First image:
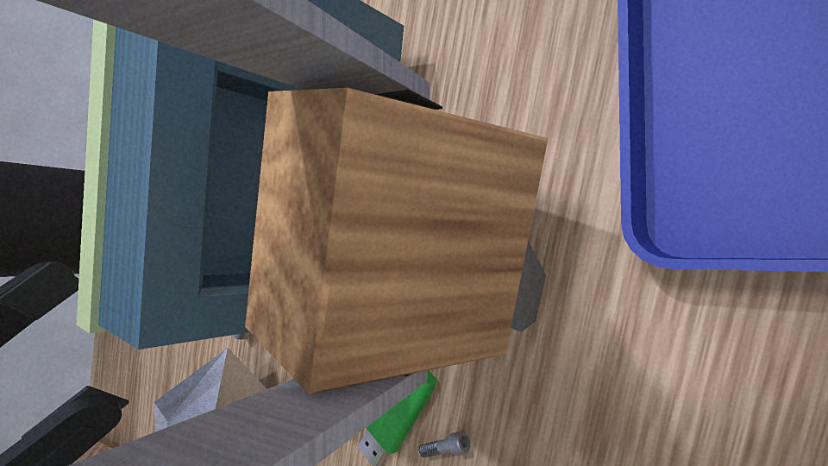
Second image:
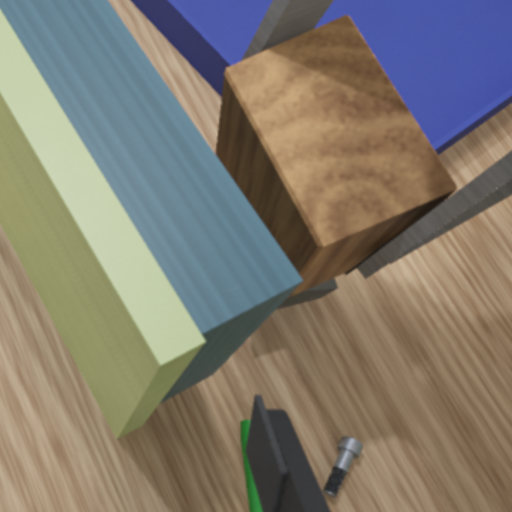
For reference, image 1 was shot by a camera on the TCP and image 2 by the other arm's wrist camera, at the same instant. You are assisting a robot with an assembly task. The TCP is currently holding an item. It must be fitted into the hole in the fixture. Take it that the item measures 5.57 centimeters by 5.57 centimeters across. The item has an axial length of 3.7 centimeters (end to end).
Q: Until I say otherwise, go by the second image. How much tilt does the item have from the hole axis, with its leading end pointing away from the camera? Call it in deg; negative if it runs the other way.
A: 14.0
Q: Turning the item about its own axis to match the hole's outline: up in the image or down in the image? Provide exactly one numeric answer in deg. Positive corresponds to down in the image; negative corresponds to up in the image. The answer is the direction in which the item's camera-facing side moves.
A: -2.0
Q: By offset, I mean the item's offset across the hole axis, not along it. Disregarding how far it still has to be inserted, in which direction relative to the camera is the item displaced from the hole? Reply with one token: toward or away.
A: toward
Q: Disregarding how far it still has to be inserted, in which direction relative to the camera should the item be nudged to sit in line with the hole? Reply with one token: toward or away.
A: away
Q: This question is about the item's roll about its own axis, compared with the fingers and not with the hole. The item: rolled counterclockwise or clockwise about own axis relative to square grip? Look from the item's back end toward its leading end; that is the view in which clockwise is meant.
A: Clockwise
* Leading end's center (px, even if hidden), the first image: [356, 218]
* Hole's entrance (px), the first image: [301, 191]
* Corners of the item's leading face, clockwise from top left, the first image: [270, 96], [445, 133], [417, 306], [247, 321]
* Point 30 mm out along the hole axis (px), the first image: [371, 196]
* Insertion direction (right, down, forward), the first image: [-0.77, -0.11, 0.62]
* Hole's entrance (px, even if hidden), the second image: [167, 219]
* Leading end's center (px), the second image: [257, 195]
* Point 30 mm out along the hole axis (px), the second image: [251, 180]
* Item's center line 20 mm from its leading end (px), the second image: [318, 168]
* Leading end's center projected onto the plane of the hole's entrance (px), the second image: [180, 232]
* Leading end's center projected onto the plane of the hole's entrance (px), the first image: [293, 211]
